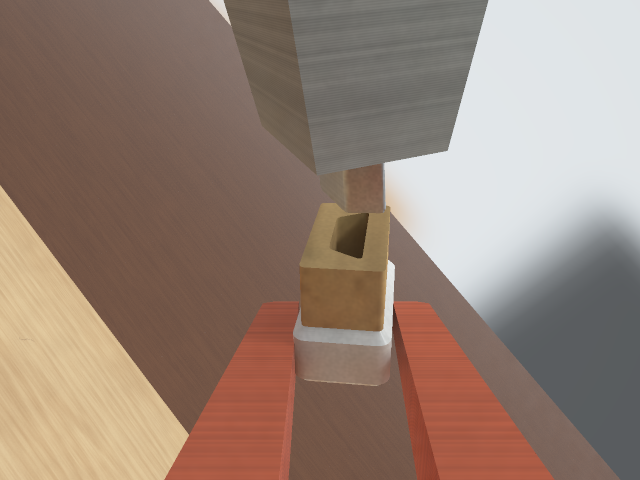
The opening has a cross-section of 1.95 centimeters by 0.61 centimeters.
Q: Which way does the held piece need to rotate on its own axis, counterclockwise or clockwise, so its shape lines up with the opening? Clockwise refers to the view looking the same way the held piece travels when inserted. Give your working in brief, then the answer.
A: Across its tip, its midline runs from [332, 200] to [362, 194]
Matched to the opening, that would run from [331, 197] to [364, 197]
So it's rolled about 27° counterclockwise
Answer: clockwise
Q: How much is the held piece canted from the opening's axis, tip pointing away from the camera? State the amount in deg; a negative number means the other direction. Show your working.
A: If it were straight, the held piece would be seen about 68° from end-on
It's seen about 68° from end-on
Its rear end leans 68 - 68 = 0°
Answer: 0
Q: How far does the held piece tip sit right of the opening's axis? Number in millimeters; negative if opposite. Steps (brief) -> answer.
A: Tip at [347, 197], opening at [349, 232]
Gap along the axis ≈ 8.5 mm
Pushed straight in, it lands at [347, 240]
Its miss has a component of 1.9 px left
Scale that way ≈ 5.49 px/mm
Offset = 1.9 / 5.49 = 0.3 mm
Answer: -0.3
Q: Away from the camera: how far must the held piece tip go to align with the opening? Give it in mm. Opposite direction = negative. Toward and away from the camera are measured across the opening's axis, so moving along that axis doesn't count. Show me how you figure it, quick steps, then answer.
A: Tip at [347, 197], opening at [349, 232]
Gap along the axis ≈ 8.5 mm
Pushed straight in, it lands at [347, 240]
Its miss has a component of 8.0 px toward the camera
Scale that way ≈ 2.41 px/mm
Offset = 8.0 / 2.41 = 3.3 mm
Answer: +3.3
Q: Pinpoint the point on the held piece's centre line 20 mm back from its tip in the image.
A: [340, 80]
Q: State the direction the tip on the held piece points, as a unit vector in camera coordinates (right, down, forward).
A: [0.07, 0.90, 0.42]
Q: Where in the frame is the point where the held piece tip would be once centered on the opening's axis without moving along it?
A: [349, 190]
